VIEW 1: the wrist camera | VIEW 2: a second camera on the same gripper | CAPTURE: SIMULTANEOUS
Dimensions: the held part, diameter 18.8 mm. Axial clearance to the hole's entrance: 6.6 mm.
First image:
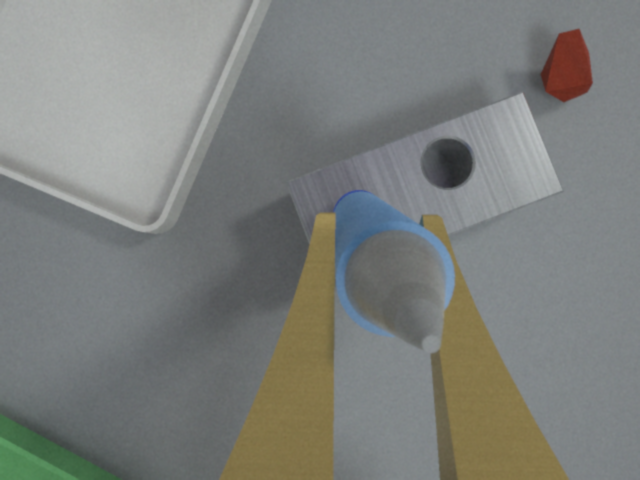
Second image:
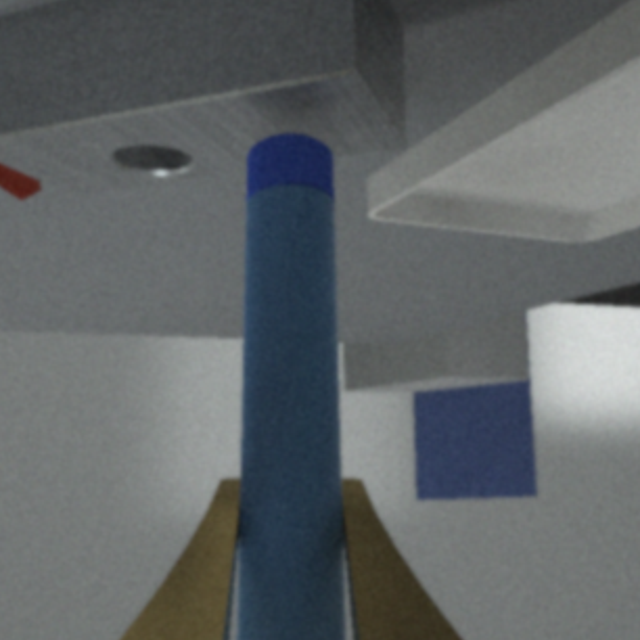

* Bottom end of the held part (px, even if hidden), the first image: (358, 215)
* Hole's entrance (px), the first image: (448, 162)
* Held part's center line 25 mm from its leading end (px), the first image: (363, 223)
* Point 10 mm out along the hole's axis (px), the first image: (455, 157)
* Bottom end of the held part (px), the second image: (290, 154)
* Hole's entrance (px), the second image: (153, 161)
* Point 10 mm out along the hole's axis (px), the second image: (152, 199)
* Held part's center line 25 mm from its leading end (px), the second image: (290, 258)
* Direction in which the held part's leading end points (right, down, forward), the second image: [0.00, -0.93, 0.36]
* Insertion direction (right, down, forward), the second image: [0.00, -0.98, 0.17]
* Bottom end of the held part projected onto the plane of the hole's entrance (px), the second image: (290, 126)
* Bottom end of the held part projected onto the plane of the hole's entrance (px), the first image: (357, 217)

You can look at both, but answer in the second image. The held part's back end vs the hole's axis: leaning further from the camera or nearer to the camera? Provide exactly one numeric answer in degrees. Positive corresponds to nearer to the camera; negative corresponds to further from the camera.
11

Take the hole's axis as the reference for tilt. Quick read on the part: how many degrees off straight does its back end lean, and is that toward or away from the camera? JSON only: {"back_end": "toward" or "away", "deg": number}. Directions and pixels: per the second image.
{"back_end": "toward", "deg": 11}

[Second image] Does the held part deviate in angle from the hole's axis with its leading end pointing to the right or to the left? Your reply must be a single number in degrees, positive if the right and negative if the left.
1

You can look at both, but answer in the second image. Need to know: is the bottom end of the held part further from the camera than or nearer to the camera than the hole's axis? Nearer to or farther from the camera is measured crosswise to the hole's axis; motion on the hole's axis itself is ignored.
Nearer

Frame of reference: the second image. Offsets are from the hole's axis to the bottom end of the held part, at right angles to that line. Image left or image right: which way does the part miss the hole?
Image right

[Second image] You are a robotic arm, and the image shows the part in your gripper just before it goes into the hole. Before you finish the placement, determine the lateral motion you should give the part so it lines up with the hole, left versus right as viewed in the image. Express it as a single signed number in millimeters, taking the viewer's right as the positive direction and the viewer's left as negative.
-31.7 mm
